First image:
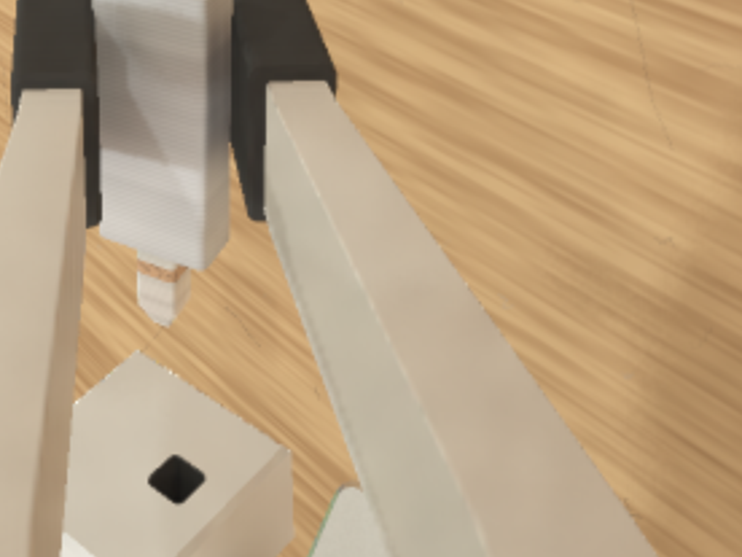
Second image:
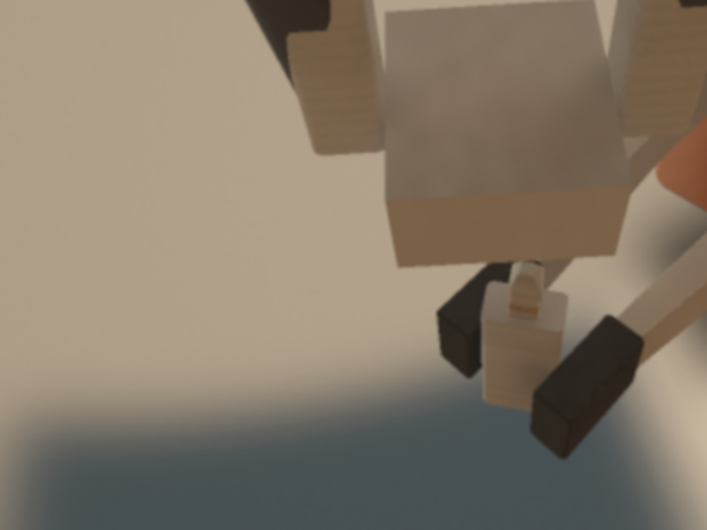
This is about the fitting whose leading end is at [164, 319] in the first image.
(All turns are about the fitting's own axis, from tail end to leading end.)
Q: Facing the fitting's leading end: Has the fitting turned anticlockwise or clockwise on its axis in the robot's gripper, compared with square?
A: anticlockwise
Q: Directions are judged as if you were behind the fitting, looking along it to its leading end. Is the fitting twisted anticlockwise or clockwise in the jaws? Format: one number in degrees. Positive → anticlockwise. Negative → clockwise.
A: -32
